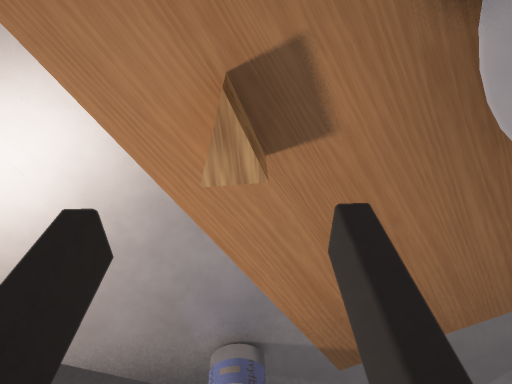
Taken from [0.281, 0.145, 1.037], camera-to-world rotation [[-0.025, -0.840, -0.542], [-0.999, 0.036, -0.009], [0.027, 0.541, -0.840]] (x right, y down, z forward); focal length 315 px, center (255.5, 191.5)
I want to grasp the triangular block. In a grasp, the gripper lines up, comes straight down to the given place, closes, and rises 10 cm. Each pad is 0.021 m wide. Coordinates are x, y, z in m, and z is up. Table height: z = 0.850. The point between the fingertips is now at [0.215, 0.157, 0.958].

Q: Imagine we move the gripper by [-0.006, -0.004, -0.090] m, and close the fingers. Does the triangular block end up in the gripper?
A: Yes

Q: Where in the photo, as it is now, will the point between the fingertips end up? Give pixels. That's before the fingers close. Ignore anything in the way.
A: [238, 136]

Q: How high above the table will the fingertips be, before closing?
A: 0.017 m

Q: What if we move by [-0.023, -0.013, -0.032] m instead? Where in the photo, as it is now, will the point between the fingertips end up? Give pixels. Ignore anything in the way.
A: [258, 223]

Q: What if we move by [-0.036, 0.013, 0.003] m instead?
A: [194, 308]

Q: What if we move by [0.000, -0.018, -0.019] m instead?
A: [270, 195]

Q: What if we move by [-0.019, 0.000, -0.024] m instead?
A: [227, 228]
